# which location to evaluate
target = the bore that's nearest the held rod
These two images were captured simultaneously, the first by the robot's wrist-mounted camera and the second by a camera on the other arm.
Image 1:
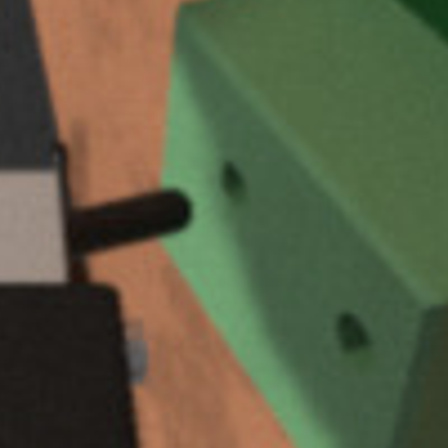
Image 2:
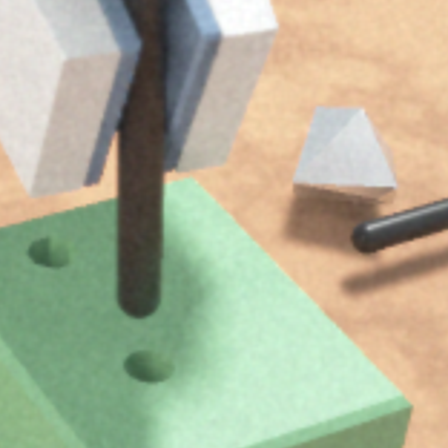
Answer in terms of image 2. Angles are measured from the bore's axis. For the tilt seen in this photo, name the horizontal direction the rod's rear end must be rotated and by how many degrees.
Right, 4°

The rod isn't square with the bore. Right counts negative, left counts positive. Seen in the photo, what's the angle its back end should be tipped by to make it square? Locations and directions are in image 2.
-4°

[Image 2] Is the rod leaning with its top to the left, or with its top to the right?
Top to the left

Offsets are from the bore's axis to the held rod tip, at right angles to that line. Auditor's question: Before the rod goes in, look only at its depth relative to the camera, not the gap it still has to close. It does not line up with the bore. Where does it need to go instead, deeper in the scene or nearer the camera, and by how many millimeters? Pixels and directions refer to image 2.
Nearer the camera, 0.9 mm

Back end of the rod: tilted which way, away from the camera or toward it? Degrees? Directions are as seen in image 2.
Toward the camera, 2°

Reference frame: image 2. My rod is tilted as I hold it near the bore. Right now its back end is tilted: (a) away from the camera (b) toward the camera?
b

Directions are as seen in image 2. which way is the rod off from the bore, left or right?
left

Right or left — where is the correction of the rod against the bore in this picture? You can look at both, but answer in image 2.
Right
